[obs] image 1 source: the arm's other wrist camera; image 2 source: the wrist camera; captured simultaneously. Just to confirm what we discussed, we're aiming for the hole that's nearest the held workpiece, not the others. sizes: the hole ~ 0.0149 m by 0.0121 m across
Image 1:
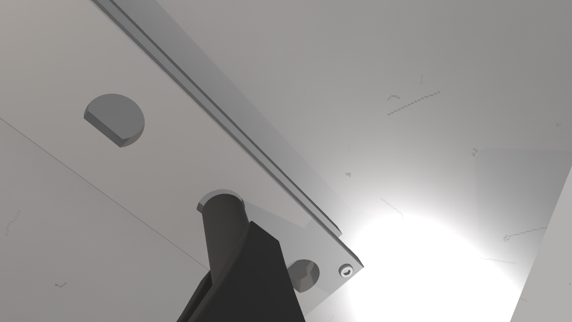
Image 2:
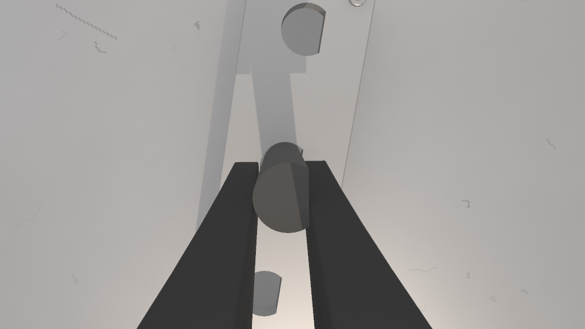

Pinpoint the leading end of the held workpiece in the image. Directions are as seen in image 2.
(284, 163)
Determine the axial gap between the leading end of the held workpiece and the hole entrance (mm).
0 mm
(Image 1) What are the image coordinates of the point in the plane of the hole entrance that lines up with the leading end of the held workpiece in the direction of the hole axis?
(223, 212)
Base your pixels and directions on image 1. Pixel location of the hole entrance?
(220, 210)
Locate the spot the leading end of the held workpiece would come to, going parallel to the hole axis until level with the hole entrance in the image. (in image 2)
(284, 163)
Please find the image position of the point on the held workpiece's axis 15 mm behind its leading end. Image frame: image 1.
(229, 239)
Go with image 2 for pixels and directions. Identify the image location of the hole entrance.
(284, 166)
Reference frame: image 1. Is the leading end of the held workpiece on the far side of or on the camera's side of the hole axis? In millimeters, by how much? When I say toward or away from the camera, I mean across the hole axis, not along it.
Far side, 1 mm
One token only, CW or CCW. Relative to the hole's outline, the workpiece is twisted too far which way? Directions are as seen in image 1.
CCW
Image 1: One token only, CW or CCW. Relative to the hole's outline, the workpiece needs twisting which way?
CW
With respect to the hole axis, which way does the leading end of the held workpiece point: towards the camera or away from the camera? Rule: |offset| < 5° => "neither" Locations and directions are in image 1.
neither
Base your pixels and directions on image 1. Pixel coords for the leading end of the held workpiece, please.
(223, 212)
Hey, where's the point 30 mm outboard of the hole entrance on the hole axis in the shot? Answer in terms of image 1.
(234, 273)
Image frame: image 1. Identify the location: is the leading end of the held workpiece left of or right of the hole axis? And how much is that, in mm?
Right, 1 mm
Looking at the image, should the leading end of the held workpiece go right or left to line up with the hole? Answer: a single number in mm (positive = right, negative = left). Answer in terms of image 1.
-1
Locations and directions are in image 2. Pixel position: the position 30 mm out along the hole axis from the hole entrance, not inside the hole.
(287, 184)
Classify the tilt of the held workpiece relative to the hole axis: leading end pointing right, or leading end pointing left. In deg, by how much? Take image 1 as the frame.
Left, 0.4°
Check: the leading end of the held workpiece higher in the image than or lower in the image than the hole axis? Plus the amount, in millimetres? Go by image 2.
Higher, 1 mm
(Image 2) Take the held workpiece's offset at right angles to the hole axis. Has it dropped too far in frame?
No
